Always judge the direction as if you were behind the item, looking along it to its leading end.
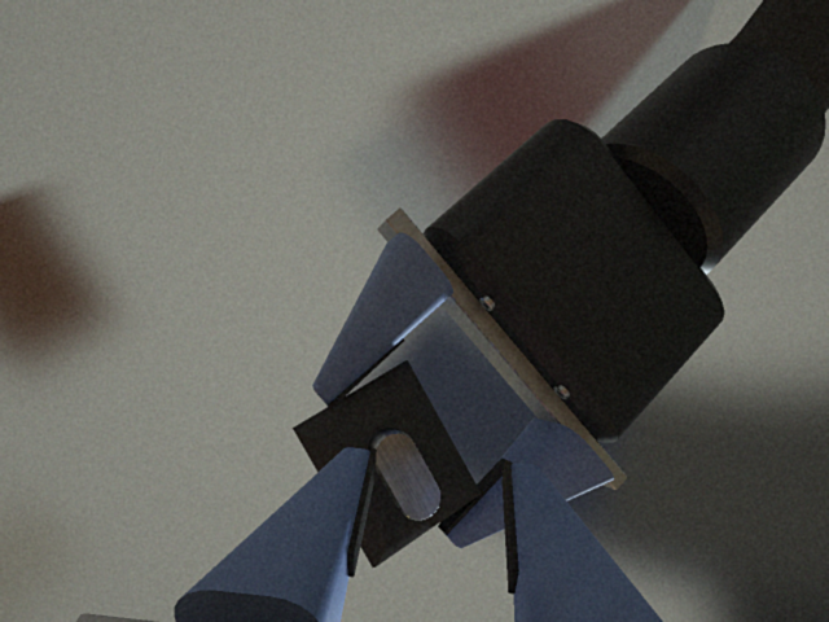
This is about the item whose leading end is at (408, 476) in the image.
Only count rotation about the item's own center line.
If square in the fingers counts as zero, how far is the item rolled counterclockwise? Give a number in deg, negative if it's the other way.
12
